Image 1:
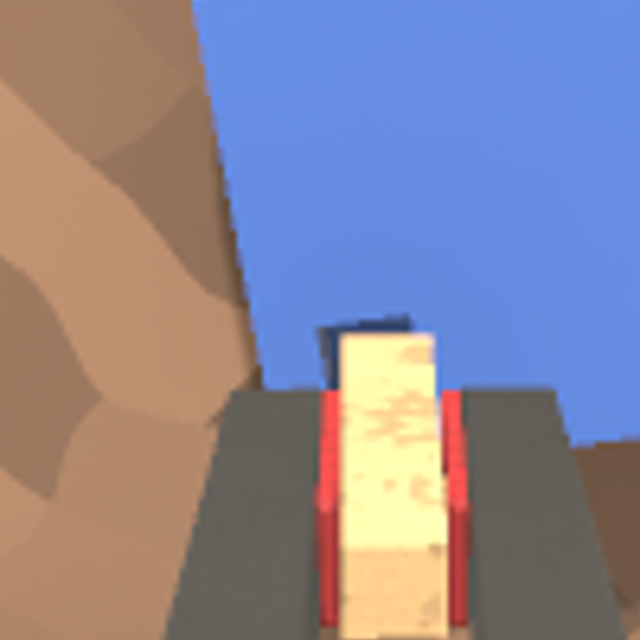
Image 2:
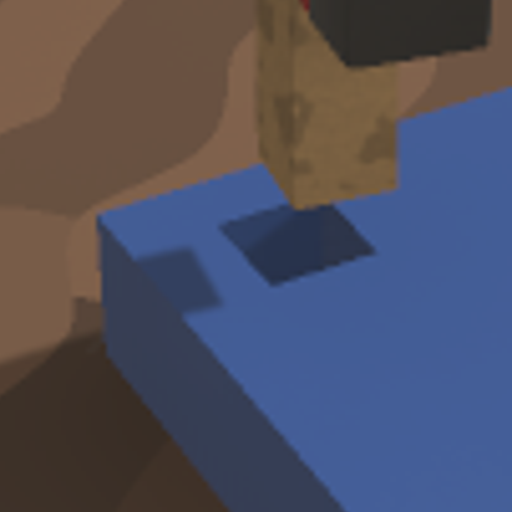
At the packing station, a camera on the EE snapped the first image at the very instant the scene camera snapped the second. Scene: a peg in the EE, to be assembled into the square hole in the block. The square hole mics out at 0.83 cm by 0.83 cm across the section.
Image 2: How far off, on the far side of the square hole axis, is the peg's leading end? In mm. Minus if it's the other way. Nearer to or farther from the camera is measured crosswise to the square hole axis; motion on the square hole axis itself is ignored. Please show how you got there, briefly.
Image 2: tip at [326, 172], square hole at [296, 238]
Image 1: tip at [387, 375], square hole at [370, 363]
Let g be the gap along the axis, d the offset away from image 2's camera, and s the offset to the right in image 2
s ≈ 2.2 mm
In image 2 it looks 4.4 mm out along the axis: 0.82 g + 0.57 d = 4.4
In image 1 it looks 1.5 mm across the axis (right is positive): -0.94 d + 0.35 s = 1.5
Solving: g = 5.9 mm, d = -0.8 mm
Answer: -0.8
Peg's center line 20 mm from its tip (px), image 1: [392, 490]
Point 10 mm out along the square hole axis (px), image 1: [371, 417]
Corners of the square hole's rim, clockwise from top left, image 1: [315, 327], [410, 314], [423, 398], [330, 411]
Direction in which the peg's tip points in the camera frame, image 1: [-0.01, -0.38, 0.93]
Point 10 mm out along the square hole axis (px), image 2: [292, 116]
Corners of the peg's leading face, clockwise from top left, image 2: [257, 154], [357, 134], [397, 189], [294, 210]
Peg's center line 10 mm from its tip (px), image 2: [326, 44]
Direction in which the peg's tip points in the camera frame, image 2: [0.07, 0.88, 0.47]
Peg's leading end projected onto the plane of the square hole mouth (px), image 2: [328, 244]
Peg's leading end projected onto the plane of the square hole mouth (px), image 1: [386, 344]
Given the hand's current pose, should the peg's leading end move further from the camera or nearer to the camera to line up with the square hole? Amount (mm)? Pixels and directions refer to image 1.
1.8 mm further
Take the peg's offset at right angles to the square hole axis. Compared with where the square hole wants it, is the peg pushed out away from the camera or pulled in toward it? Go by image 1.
Pulled in
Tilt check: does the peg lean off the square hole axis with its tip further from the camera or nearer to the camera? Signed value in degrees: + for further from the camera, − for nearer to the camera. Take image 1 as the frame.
1
